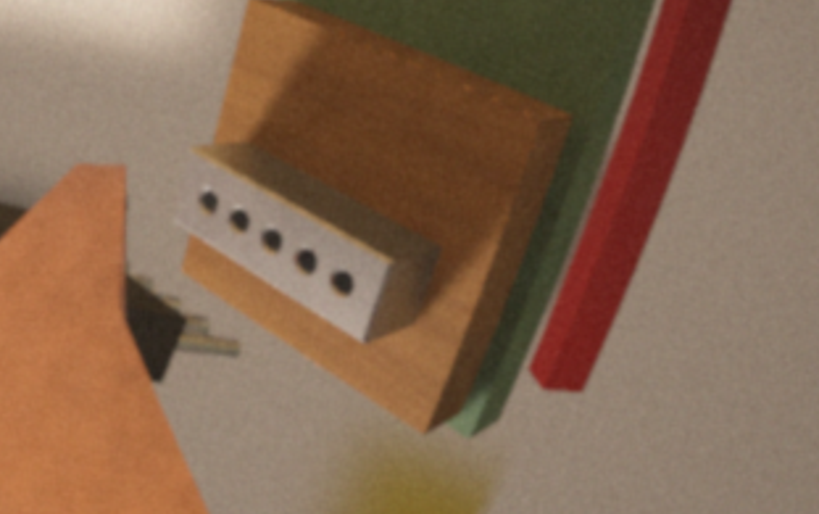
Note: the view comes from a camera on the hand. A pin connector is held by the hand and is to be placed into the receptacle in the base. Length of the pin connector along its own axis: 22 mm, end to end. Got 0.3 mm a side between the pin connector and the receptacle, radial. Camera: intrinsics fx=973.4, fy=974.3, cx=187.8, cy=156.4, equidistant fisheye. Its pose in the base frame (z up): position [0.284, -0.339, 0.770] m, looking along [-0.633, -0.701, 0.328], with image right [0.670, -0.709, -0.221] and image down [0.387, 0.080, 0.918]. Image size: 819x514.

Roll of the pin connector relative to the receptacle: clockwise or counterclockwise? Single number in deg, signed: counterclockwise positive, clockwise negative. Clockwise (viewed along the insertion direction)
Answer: 6
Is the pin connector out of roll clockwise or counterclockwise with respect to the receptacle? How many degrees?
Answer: counterclockwise, 6 deg
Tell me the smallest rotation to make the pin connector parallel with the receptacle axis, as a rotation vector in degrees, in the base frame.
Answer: [15, 0, -13]
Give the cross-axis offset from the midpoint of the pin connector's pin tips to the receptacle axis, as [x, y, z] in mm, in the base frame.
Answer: [-1.2, 0.0, -4.5]
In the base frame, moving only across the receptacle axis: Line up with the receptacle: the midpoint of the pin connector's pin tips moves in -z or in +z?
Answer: -z
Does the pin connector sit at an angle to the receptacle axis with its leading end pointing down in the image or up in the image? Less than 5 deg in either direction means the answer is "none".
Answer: down
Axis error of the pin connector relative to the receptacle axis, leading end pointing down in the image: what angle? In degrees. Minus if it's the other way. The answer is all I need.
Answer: 20
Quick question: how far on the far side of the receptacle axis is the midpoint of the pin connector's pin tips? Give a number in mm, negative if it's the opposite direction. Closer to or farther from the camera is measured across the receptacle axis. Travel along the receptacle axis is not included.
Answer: 1.7
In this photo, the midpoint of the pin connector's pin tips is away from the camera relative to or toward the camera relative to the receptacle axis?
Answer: away
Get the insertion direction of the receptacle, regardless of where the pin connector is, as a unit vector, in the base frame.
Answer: [0.00, -1.00, 0.00]
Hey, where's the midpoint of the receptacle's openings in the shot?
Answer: [271, 240]
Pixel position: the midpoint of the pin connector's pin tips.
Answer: [174, 305]
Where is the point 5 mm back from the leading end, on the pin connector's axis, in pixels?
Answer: [135, 297]
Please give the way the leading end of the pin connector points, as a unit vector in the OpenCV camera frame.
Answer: [0.76, 0.24, 0.61]
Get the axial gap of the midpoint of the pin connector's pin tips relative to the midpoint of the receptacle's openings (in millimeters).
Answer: 14.5 mm
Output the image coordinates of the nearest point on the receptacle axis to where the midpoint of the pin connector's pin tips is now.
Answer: [176, 260]
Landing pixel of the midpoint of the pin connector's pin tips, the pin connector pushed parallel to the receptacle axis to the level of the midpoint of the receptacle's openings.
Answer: [269, 280]
